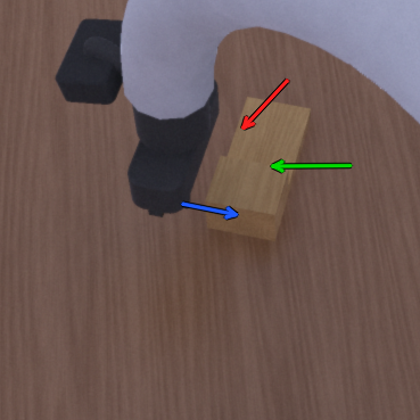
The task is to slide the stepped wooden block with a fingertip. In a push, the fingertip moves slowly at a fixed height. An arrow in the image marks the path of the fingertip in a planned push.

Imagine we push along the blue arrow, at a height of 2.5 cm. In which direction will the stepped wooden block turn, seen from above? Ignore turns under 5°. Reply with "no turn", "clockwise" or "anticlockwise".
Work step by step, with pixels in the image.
The push goes from (182, 203) to (235, 214).
In the image, it goes mostly right.
The center of mass is at (255, 176). Projected to the push's height, it's at (255, 167).
The push's line passes below the center of mass.
Pushing right, below the center of mass, turns it counterclockwise.
Answer: anticlockwise
